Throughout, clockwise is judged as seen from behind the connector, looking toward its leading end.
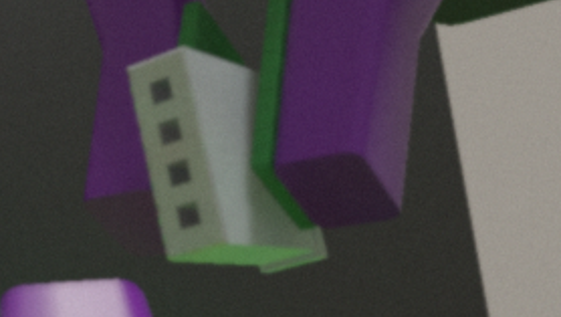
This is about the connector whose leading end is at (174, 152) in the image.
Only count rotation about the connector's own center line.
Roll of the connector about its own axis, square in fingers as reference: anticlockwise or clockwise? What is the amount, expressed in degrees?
6° clockwise
